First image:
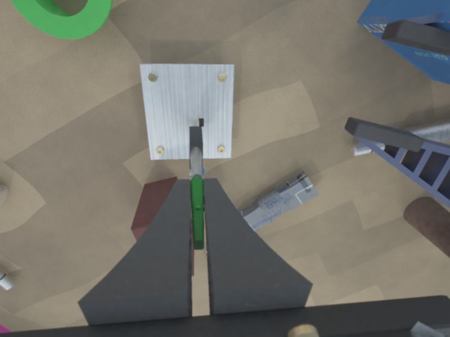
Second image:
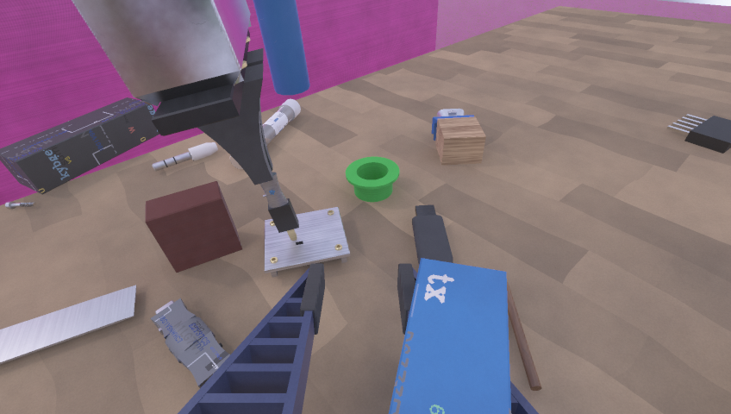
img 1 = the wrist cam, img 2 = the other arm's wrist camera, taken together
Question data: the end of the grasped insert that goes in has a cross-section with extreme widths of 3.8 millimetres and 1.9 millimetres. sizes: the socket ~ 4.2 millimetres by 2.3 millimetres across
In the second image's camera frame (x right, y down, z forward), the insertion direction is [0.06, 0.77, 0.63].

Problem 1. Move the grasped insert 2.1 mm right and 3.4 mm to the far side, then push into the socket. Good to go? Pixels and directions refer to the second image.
Not yet. That move goes the wrong way. Tilt the grasped insert's tail end 6.7° right, pivoting on its tip. Turn it 2.1° counterclockwise, as seen from its tail end. Move the grasped insert 2.1 mm right and 3.4 mm to the near side. Then slide it straight in.
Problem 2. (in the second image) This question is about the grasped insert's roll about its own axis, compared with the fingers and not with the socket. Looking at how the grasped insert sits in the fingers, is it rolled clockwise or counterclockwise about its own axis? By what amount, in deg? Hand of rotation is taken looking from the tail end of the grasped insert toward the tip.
Hard to tell from this view: probably between 25.0° clockwise and 6.0° counterclockwise. I'd look again from closer, or from another side.
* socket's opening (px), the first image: (201, 122)
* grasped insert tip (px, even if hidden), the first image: (195, 127)
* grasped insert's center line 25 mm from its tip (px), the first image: (195, 154)
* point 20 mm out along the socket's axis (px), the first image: (202, 137)
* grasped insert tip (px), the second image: (294, 239)
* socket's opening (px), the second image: (299, 243)
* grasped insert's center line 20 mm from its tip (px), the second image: (283, 214)
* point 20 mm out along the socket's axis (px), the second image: (292, 216)
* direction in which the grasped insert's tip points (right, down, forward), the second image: [0.17, 0.74, 0.65]
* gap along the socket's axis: 0.3 mm
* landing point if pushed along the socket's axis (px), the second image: (294, 240)
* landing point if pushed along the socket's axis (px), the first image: (195, 127)
